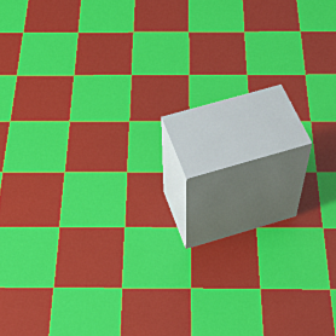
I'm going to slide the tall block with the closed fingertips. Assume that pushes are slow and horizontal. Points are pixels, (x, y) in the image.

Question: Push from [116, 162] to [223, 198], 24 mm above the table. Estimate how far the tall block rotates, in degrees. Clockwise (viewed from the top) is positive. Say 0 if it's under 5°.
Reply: -24
